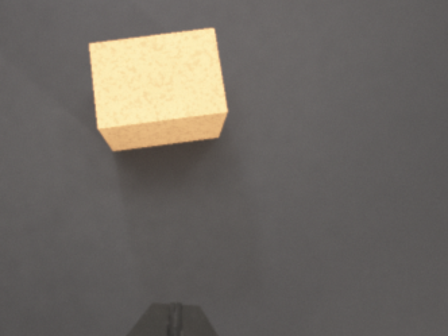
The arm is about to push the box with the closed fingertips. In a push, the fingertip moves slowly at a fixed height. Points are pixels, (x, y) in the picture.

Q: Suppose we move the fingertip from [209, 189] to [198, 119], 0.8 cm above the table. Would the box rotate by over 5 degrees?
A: Yes.
